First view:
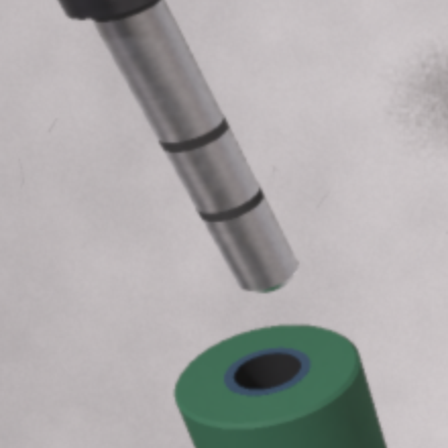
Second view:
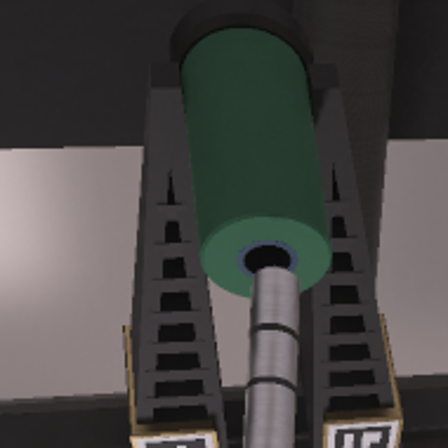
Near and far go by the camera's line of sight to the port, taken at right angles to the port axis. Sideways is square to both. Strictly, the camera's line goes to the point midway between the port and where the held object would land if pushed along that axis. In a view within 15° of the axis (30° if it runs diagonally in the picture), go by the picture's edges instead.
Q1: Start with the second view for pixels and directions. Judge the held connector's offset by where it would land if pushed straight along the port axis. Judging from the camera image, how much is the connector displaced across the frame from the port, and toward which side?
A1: 1 mm toward the right
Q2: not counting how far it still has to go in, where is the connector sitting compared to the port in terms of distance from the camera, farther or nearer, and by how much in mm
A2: nearer, 6 mm
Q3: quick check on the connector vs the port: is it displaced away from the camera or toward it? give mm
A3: toward the camera, 6 mm
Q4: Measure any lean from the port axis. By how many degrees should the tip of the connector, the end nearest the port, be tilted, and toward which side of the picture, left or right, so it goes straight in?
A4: 8.8° to the left
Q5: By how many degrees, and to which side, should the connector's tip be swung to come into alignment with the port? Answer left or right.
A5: 8.8 degrees, left
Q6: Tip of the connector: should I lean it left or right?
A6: Left.
